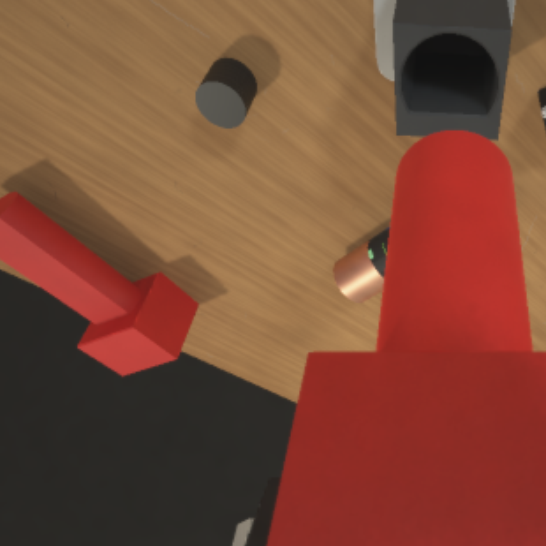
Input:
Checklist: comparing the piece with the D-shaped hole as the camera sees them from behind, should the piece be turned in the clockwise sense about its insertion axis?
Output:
Yes
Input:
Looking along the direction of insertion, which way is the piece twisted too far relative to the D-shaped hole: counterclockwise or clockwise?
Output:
counterclockwise
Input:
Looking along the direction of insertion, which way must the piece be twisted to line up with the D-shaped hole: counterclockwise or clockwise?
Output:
clockwise
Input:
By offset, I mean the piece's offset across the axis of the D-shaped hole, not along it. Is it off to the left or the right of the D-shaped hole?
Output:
right
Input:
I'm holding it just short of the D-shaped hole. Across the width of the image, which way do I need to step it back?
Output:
To the left.
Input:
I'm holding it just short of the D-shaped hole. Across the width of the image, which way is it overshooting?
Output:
To the right.
